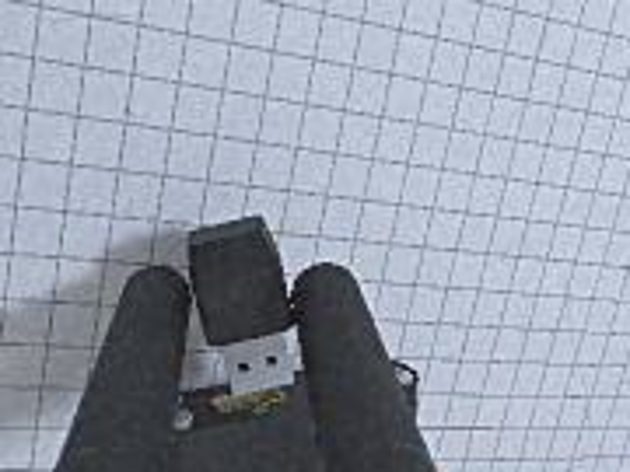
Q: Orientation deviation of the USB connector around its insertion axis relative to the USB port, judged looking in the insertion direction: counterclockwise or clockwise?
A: clockwise

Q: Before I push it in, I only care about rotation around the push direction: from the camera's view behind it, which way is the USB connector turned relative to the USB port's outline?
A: Clockwise

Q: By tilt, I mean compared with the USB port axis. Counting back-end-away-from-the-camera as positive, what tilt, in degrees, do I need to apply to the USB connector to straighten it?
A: 4 degrees

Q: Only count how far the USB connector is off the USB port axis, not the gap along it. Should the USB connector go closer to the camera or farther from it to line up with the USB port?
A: Farther

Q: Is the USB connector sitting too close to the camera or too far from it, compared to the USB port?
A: Too close

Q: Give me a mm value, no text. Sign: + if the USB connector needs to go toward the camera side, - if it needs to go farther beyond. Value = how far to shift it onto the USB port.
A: -2.2

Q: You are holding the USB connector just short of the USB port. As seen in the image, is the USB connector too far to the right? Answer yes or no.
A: Yes

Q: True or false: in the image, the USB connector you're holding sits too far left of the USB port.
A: False

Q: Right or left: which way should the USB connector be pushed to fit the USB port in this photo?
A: It should be pushed to the left.

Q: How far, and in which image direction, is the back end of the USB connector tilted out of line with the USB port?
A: 11° to the left

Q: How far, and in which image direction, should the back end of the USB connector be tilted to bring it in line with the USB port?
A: 11° to the right
